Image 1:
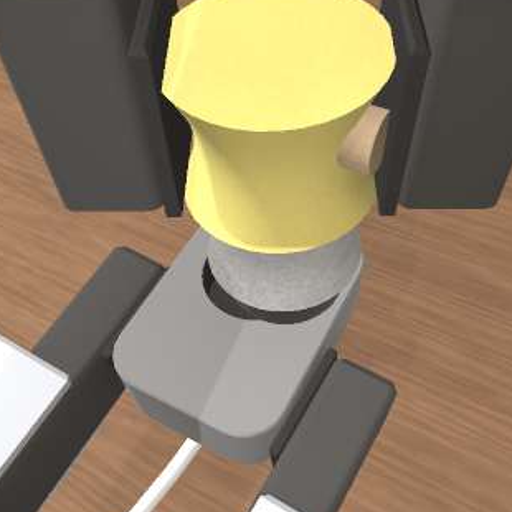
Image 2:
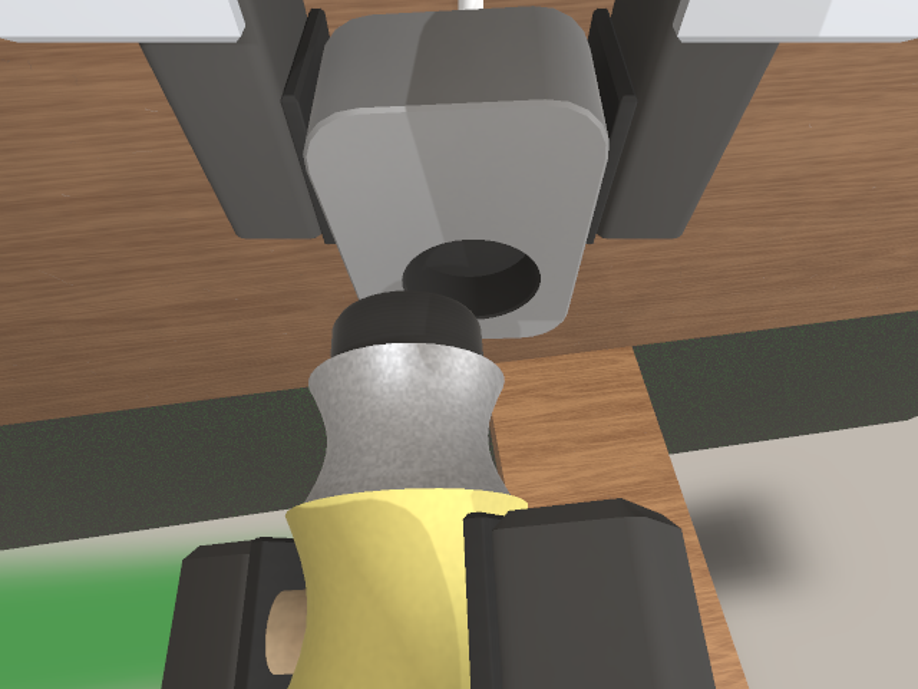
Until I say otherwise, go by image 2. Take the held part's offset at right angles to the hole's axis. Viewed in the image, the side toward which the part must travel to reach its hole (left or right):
Right
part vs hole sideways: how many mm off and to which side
9 mm, left
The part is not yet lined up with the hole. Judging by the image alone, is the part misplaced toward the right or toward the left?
Toward the left
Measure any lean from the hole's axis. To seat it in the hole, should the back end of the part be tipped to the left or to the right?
left
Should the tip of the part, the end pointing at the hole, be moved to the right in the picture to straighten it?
Yes
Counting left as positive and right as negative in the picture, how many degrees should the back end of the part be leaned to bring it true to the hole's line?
3°
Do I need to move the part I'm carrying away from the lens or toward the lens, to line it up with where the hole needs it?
I need to move it away from the lens.
